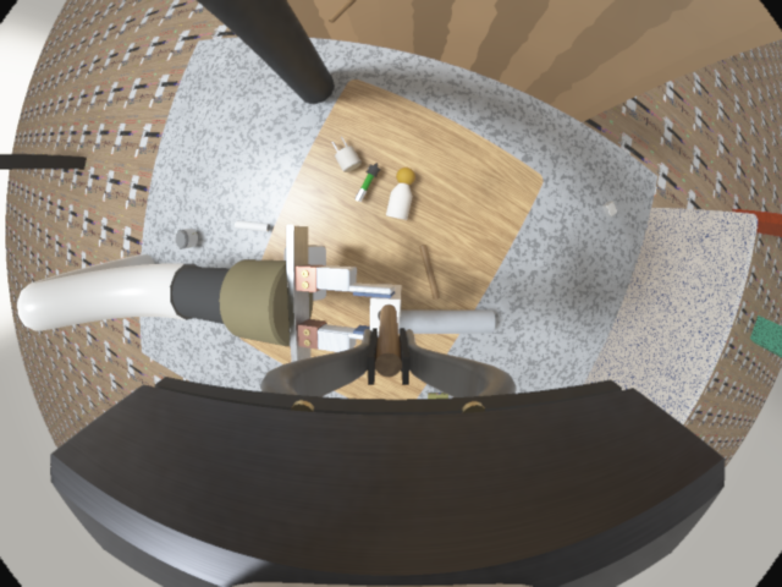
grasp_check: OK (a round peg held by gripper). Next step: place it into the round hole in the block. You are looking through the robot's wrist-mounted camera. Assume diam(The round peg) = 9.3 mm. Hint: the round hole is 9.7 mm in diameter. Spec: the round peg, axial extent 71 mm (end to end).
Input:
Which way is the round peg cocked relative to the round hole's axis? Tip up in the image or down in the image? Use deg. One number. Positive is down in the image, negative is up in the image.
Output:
0
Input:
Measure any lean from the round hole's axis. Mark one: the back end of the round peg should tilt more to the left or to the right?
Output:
left
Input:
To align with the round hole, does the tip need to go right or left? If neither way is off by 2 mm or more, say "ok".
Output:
Left
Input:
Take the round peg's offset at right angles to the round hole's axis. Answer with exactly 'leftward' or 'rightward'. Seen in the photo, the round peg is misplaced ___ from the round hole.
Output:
rightward
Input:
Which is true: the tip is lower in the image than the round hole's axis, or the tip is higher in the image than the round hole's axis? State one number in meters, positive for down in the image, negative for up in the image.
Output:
-0.0087
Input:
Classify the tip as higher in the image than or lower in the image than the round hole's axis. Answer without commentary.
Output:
Higher
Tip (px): (388, 311)
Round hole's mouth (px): (385, 315)
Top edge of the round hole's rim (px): (384, 308)
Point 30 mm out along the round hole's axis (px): (381, 330)
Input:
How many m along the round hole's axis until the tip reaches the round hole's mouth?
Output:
Unclear from this far: roughly 0.0150 to 0.0350 m. A closer look would help.
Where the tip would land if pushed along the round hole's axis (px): (390, 303)
